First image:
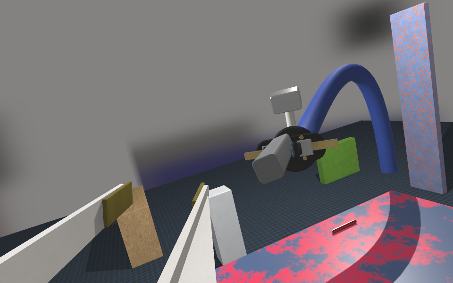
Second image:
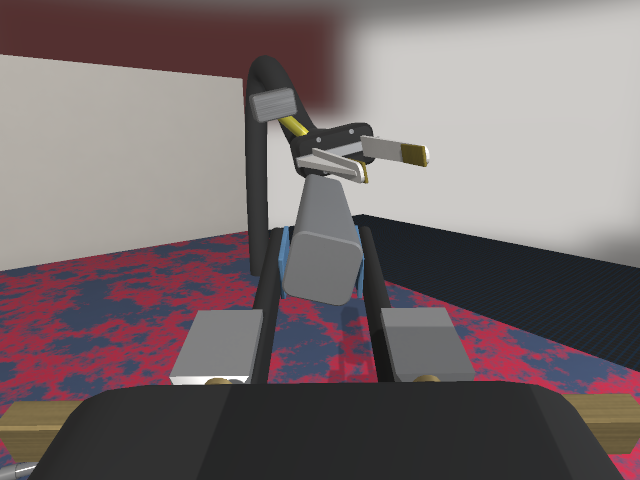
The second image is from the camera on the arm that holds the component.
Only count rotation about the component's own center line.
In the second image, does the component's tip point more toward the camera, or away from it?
away

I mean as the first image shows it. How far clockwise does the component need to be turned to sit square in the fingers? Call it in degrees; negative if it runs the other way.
14
